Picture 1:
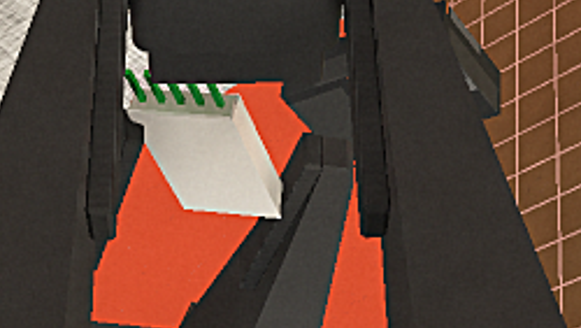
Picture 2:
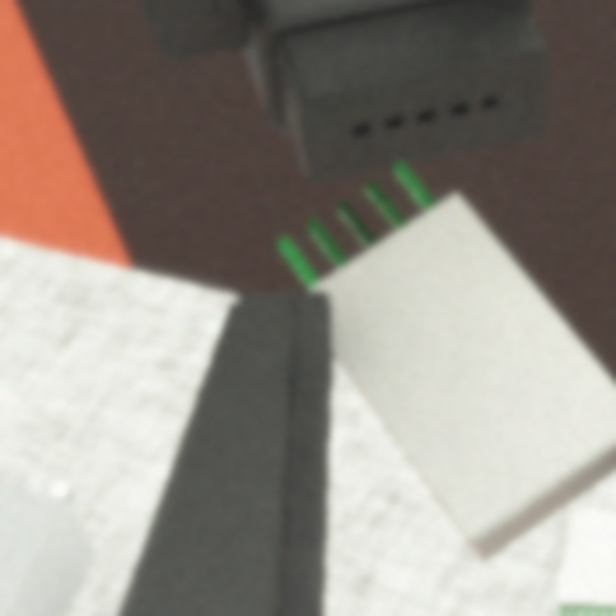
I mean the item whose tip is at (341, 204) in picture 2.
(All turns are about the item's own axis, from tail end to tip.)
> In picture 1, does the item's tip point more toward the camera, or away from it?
toward
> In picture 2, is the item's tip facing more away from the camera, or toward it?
away
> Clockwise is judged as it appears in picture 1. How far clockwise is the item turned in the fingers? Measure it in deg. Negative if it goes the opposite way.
+15
